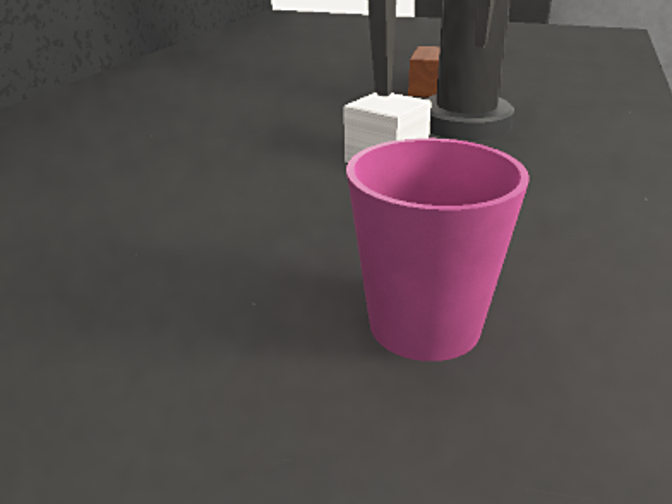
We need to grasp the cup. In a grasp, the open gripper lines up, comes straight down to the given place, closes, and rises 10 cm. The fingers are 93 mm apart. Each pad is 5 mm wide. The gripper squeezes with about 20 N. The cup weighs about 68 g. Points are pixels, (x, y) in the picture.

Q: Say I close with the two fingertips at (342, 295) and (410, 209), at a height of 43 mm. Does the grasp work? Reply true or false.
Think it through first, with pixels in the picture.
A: Way in: clear.
The fingers overlap it by 46 mm from their tips.
They meet a corner or a slope.
That's too steep for friction to hold.
Answer: false
